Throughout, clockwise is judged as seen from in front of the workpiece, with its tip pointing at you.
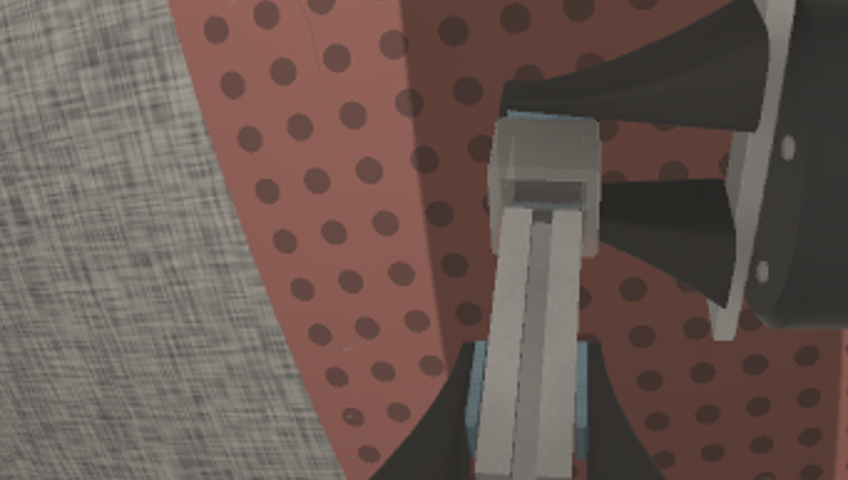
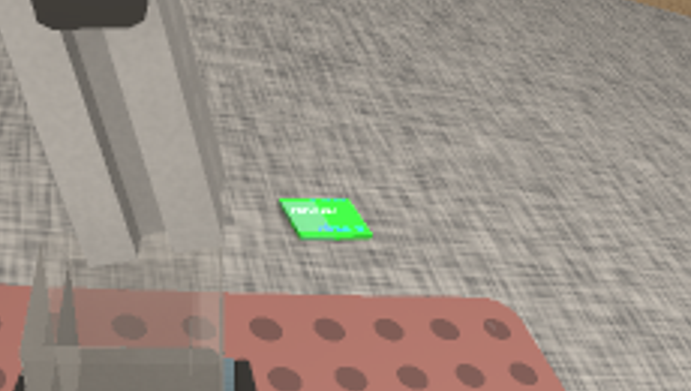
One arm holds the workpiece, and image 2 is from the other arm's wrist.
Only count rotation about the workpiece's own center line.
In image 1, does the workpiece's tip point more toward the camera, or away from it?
away
